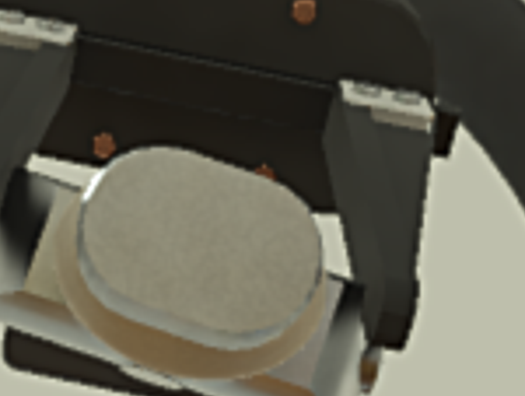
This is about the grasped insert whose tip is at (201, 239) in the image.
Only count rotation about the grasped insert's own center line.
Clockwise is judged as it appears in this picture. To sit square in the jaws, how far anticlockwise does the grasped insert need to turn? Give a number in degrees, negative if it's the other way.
7
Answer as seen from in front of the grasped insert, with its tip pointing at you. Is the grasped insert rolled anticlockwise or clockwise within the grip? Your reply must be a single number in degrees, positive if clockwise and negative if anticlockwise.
7
